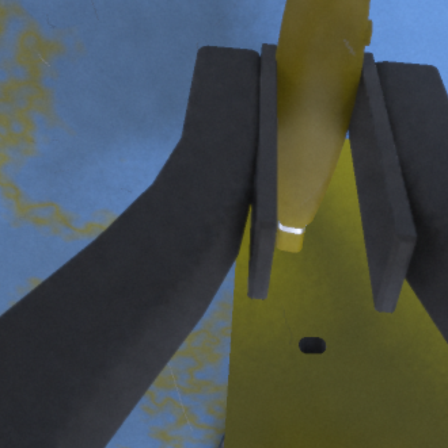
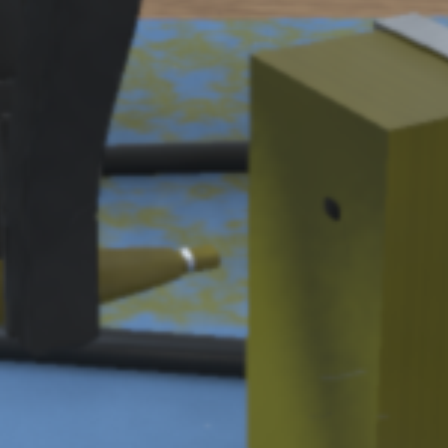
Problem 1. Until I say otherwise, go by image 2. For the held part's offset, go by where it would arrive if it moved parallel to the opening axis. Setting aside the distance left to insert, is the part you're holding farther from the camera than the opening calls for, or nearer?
Nearer
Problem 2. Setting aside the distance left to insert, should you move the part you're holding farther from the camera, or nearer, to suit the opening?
Farther
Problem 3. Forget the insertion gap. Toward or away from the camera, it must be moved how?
Away from the camera
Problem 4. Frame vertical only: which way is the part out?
Toward the bottom
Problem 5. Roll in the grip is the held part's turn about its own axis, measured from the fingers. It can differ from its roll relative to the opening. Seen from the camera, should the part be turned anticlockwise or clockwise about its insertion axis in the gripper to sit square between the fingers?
Anticlockwise
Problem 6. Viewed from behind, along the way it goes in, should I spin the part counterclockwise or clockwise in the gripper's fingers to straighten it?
counterclockwise
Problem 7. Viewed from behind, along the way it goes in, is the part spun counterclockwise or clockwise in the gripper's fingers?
clockwise
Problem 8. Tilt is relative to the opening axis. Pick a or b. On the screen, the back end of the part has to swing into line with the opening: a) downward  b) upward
a
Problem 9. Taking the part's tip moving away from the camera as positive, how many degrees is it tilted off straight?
-7.0°
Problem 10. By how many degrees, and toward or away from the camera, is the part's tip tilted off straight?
7.0 degrees, toward the camera.
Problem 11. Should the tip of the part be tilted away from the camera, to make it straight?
Yes
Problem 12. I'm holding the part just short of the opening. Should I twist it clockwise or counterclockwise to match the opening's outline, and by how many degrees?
Counterclockwise, 6.6 degrees.
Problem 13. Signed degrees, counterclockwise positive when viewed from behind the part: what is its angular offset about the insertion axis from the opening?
-6.6
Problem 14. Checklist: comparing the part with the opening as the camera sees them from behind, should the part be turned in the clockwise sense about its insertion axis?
No
